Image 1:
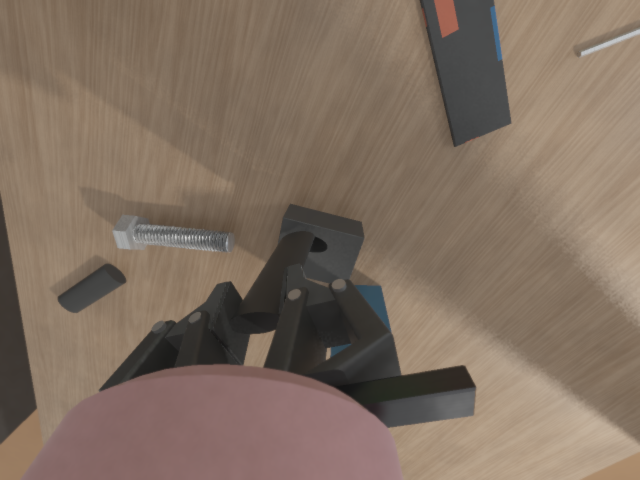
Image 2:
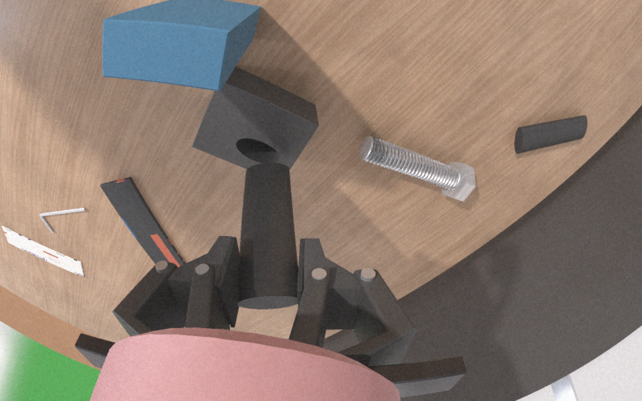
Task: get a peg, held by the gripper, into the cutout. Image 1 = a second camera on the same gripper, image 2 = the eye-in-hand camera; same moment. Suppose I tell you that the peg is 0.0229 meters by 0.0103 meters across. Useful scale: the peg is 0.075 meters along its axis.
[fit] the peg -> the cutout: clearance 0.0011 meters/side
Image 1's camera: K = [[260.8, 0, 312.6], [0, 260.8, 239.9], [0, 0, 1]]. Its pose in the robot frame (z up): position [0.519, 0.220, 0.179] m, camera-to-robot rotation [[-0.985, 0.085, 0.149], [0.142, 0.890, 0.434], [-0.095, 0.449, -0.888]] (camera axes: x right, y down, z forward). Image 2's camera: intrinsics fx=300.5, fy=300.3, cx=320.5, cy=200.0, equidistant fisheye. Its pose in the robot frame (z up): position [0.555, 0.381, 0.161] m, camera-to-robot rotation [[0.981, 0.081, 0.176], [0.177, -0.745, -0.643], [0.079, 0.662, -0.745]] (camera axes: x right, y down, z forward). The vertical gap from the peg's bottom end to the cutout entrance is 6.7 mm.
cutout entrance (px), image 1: (309, 243)
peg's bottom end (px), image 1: (297, 239)
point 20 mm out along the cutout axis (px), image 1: (305, 259)
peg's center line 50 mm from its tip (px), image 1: (274, 285)
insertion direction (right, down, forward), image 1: [0.10, -0.45, 0.89]
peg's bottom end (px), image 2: (267, 170)
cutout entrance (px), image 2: (258, 151)
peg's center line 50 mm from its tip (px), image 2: (267, 247)
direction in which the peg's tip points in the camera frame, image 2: [-0.13, -0.69, 0.71]
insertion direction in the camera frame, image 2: [-0.08, -0.66, 0.75]
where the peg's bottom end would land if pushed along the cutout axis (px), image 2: (268, 163)
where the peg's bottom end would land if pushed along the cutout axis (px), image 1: (298, 234)
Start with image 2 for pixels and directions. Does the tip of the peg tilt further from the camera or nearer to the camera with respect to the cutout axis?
nearer
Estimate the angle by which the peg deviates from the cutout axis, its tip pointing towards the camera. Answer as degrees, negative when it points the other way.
2
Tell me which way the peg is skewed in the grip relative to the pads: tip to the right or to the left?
left
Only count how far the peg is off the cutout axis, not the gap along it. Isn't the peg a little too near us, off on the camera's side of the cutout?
No
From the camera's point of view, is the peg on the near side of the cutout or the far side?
The far side.
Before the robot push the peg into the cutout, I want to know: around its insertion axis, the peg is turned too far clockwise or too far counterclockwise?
Too far counterclockwise
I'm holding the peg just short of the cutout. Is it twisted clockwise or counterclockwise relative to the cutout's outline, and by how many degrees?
Counterclockwise, 30 degrees.
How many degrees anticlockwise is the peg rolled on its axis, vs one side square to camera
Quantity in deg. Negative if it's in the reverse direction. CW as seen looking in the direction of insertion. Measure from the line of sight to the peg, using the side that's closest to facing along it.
6
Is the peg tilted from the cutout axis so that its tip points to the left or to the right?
left
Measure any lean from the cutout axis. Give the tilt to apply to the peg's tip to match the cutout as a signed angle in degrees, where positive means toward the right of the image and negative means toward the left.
+3°
